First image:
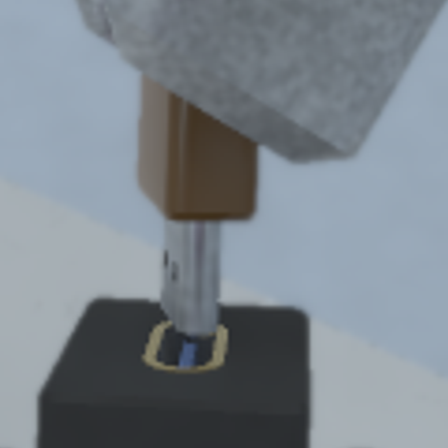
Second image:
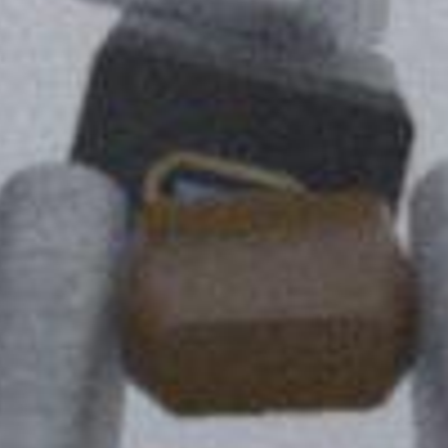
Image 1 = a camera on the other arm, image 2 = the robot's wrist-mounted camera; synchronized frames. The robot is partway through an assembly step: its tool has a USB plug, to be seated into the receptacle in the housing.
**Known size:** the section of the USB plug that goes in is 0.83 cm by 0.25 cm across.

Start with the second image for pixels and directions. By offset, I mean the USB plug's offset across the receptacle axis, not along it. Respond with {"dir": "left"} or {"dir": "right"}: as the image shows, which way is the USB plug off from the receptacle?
{"dir": "right"}

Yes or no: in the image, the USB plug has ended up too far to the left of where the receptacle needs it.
No

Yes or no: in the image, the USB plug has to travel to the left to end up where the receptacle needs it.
Yes

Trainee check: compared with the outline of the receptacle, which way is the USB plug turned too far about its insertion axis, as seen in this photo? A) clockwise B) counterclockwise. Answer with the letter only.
B

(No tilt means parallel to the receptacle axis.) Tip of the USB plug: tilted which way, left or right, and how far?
2° to the left

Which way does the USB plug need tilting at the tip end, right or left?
Right
